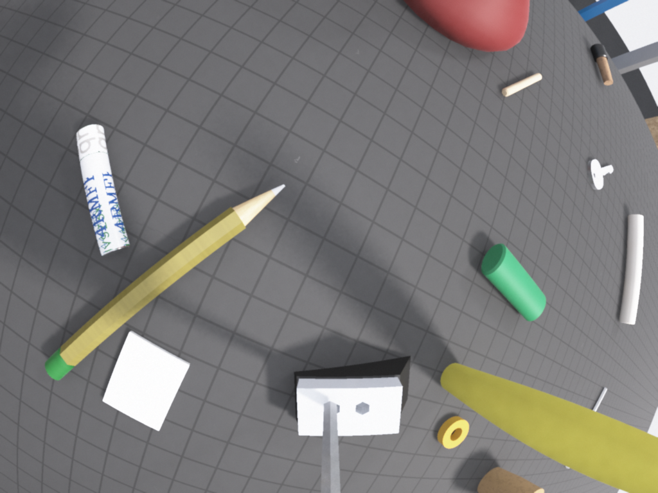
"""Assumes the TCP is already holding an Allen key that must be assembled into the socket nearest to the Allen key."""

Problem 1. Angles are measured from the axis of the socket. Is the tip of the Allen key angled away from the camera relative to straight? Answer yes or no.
no
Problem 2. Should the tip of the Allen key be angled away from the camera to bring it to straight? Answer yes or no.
yes
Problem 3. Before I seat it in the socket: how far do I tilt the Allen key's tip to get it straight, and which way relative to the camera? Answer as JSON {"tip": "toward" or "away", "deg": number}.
{"tip": "away", "deg": 3}
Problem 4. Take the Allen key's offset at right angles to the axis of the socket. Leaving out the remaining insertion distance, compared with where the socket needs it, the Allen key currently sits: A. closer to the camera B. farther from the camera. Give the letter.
A
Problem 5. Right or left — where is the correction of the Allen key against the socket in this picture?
Right
